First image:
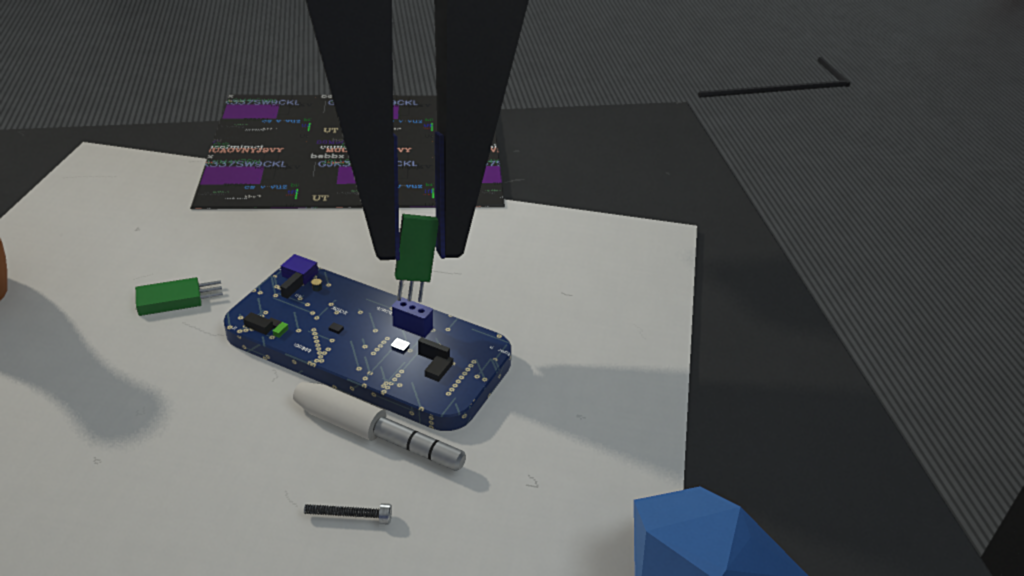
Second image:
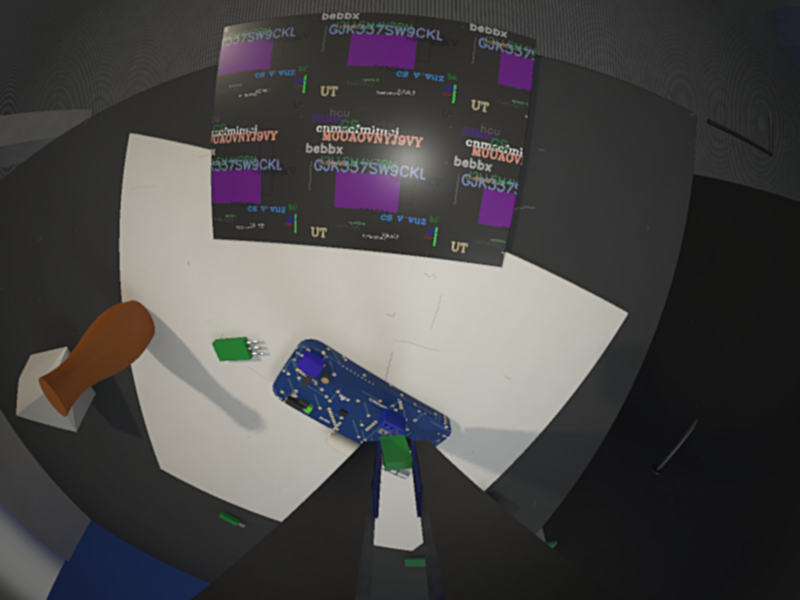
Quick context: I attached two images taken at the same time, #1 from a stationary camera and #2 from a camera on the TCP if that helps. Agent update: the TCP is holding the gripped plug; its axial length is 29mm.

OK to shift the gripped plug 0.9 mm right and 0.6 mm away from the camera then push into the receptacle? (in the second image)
Not yet. Tilt the gripped plug's back end 9.1° left and 18.6° away from the camera, pivoting on its tip. Turn it 37.4° clockwise, as seen from its back end. Then make that move, and guide it straight in.
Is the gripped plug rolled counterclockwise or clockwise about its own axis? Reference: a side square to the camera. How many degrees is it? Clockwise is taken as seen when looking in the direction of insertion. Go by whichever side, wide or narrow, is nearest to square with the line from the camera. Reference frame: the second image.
9.5° clockwise
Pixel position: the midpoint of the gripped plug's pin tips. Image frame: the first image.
x=409, y=300
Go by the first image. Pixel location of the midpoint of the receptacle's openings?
x=412, y=307
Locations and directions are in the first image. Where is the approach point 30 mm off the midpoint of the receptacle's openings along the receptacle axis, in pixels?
x=410, y=234
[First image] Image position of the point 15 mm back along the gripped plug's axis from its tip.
x=415, y=258
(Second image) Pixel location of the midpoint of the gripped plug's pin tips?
x=390, y=431
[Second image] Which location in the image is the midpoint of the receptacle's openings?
x=392, y=428
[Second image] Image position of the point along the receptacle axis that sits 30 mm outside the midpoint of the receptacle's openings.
x=388, y=478
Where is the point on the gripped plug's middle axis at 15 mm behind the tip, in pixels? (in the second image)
x=394, y=447
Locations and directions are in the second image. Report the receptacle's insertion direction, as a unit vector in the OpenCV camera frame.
[0.03, -0.42, 0.91]
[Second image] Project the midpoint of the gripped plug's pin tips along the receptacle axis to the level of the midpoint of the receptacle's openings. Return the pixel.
x=390, y=427
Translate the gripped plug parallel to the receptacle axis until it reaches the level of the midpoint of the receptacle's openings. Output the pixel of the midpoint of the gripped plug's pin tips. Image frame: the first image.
x=409, y=306
